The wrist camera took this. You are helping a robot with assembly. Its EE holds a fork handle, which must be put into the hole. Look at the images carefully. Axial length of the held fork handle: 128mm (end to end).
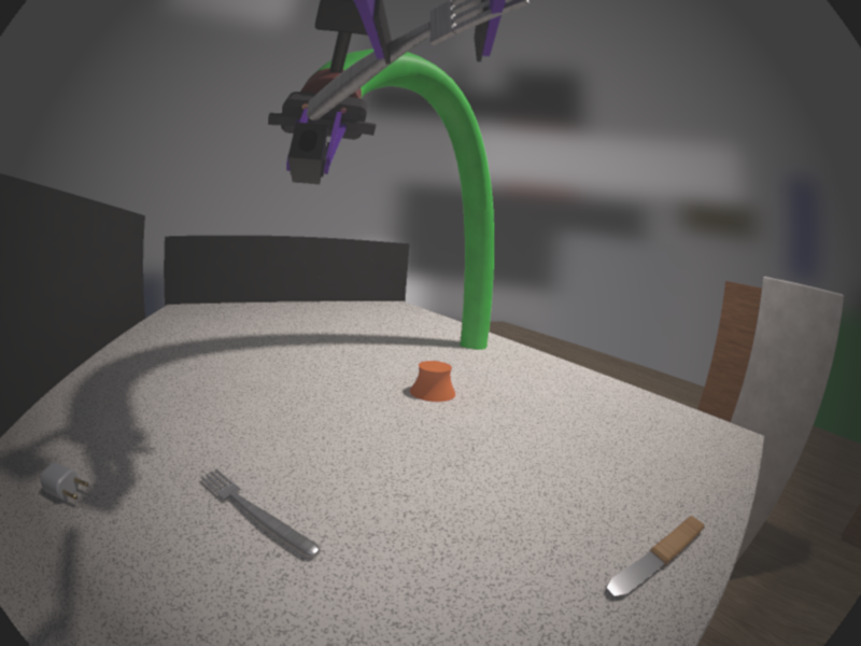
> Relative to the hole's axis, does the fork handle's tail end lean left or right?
right
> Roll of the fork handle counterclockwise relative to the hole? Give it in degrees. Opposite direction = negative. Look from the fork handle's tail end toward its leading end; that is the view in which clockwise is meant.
7.1
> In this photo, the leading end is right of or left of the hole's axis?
right
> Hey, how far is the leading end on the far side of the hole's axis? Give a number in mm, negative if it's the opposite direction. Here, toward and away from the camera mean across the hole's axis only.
7.1
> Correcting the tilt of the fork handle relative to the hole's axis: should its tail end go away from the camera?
yes
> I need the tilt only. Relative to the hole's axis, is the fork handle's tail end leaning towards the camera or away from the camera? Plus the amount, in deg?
towards, 7.5°
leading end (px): [311, 112]
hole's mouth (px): [308, 140]
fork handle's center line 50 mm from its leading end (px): [364, 70]
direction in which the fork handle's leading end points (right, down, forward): [-0.73, -0.10, 0.68]
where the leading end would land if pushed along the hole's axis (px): [310, 130]
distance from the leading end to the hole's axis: 7.3 mm
